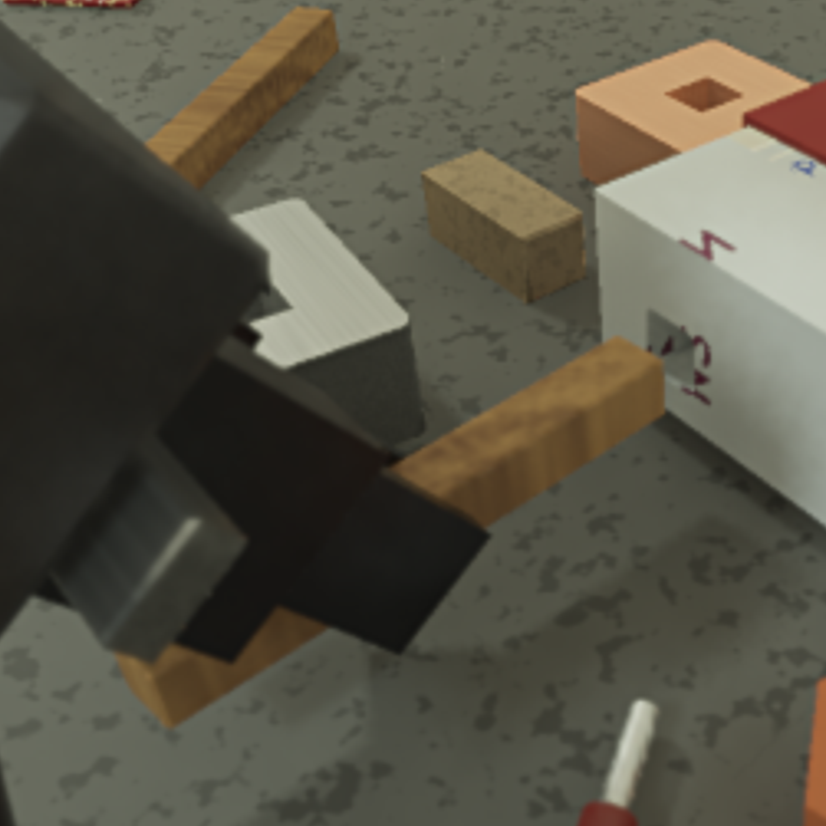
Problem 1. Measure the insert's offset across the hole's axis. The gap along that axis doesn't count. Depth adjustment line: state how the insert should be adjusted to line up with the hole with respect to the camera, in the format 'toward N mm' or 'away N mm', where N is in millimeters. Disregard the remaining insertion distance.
away 2.7 mm
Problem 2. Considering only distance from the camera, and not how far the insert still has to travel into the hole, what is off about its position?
It is too close to the camera
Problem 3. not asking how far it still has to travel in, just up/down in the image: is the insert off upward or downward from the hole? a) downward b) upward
a
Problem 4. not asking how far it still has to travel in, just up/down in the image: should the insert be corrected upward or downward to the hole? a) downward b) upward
b
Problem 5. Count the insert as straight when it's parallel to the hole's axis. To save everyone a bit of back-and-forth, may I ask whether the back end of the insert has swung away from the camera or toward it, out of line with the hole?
Toward
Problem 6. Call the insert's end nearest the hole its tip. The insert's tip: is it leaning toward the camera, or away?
away
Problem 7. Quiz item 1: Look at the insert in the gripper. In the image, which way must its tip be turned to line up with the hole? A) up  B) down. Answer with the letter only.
B
